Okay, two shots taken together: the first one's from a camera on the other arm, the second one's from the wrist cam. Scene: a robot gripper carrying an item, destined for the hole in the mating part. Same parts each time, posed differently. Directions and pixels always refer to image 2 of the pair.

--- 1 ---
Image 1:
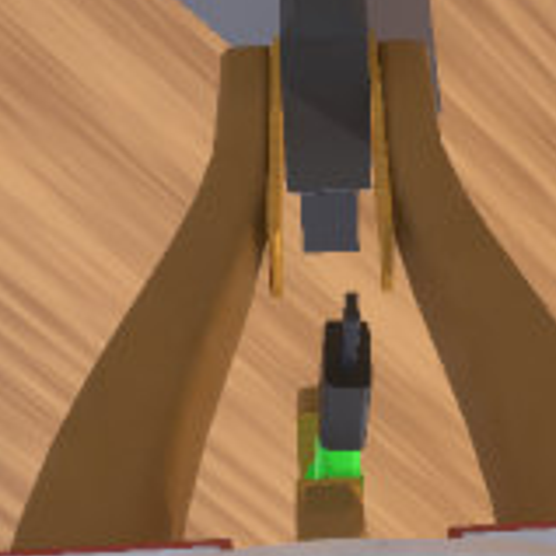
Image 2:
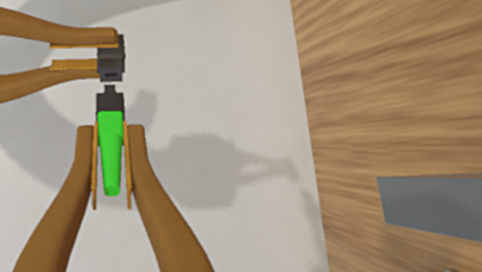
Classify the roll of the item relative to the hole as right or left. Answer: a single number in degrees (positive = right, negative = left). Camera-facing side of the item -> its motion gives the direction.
0
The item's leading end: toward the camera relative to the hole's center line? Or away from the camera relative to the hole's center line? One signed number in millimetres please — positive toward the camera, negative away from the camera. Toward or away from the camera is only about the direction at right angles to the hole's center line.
2.4
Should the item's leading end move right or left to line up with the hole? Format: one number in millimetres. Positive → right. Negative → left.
0.7
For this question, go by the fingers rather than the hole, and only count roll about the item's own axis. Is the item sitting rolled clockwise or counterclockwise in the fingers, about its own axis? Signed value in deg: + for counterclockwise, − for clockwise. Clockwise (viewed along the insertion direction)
0
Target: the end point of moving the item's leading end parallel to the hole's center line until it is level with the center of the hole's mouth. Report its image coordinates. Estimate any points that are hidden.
(109, 70)

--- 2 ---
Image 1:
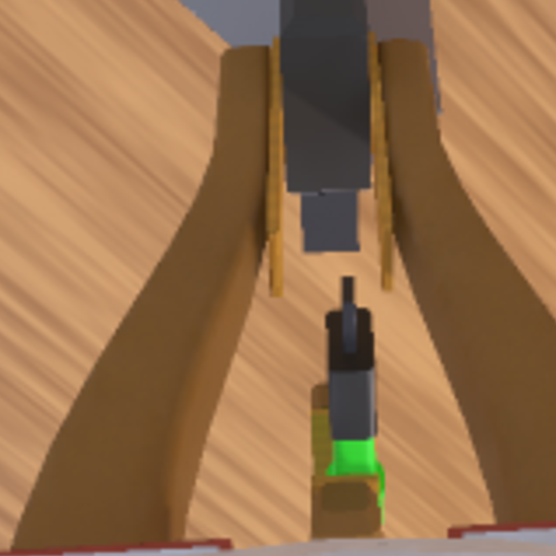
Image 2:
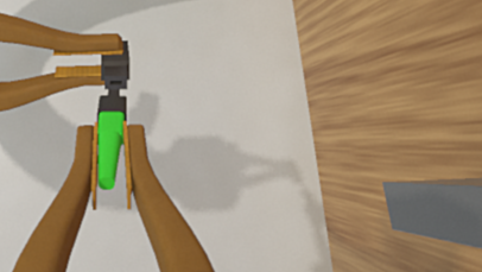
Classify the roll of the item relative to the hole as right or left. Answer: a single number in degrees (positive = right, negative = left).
0
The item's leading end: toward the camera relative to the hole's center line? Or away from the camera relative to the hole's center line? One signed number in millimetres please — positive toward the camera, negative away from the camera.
2.0
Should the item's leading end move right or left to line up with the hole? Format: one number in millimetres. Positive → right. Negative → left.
0.9
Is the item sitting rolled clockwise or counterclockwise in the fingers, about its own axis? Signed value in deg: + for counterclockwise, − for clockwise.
0
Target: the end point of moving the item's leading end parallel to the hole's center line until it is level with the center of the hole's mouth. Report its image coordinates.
(113, 78)

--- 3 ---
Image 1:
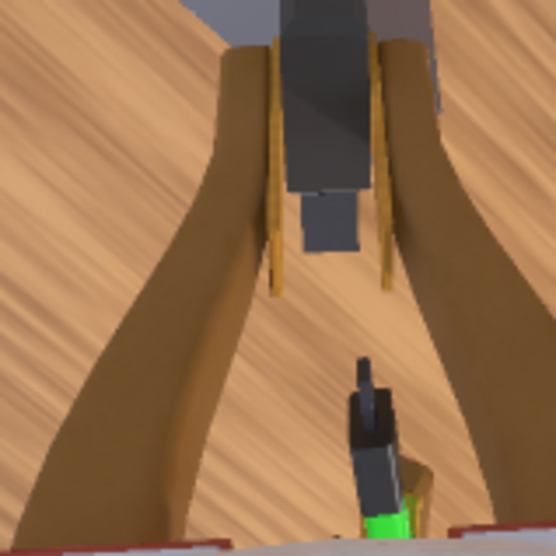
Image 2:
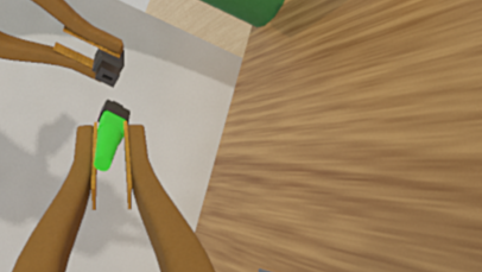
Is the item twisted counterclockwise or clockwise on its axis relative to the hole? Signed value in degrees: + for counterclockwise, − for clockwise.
1
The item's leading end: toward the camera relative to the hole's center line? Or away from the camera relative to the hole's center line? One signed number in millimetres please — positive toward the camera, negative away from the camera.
1.8
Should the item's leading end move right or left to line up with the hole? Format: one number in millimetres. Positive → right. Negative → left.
-4.9
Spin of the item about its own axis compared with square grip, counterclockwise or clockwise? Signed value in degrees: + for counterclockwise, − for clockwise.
-27
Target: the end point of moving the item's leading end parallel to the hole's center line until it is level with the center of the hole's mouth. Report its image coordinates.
(118, 74)

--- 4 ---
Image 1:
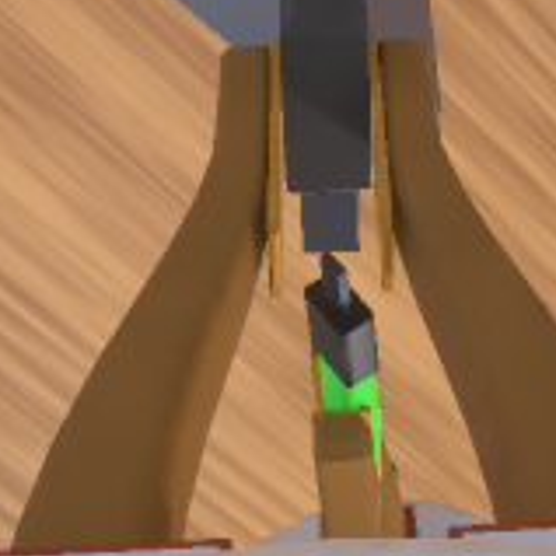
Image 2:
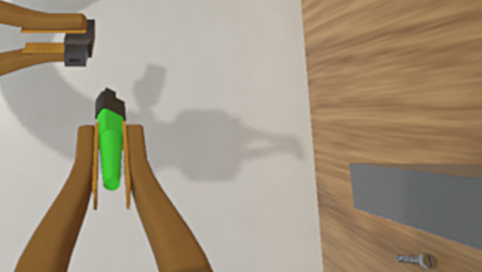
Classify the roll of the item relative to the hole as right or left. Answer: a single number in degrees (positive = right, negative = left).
32
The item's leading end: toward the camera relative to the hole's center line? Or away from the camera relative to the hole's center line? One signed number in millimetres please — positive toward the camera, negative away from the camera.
3.1
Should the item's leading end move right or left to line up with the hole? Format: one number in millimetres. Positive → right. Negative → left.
-16.5
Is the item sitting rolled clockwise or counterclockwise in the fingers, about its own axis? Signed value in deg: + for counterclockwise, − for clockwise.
-32
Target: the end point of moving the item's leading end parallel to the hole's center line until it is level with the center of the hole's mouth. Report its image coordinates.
(113, 60)
